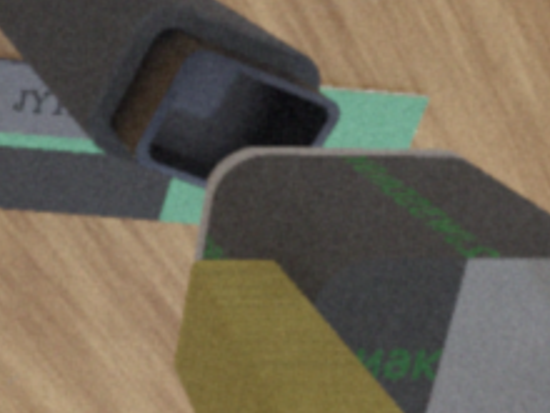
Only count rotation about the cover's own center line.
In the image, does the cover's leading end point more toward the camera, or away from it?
Away
